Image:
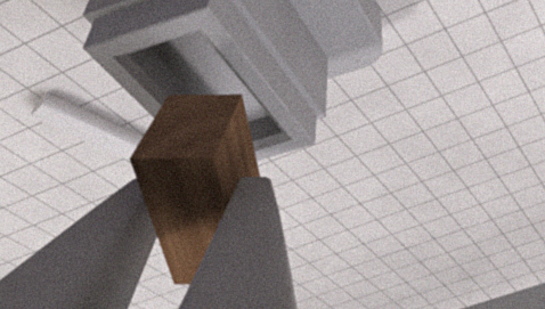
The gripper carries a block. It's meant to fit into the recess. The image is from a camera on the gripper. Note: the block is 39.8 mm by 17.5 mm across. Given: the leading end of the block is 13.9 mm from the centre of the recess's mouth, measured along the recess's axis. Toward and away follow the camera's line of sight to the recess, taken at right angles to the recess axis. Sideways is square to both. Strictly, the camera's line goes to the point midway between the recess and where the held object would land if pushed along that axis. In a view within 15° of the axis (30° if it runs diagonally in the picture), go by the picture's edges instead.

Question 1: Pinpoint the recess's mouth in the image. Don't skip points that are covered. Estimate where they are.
(209, 101)
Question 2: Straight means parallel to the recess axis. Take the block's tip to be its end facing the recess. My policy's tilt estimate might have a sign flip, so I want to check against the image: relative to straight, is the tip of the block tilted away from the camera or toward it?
The tip is tilted away from the camera.
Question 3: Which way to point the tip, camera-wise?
Toward the camera.
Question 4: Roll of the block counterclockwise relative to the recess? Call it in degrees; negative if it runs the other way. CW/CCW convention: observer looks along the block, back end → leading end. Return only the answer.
-18
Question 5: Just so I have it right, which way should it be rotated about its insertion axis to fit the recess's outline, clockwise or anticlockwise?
Anticlockwise
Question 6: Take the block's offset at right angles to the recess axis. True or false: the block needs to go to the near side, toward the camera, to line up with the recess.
True
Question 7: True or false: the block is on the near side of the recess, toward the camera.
False
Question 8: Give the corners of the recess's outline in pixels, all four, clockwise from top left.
(125, 59), (197, 35), (282, 137), (219, 156)
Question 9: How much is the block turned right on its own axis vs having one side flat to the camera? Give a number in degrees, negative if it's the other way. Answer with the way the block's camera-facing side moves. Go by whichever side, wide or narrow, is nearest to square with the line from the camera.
-28
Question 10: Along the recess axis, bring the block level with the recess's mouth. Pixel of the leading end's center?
(228, 117)
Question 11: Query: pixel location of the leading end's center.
(221, 158)
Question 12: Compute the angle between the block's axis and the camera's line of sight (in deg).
44°
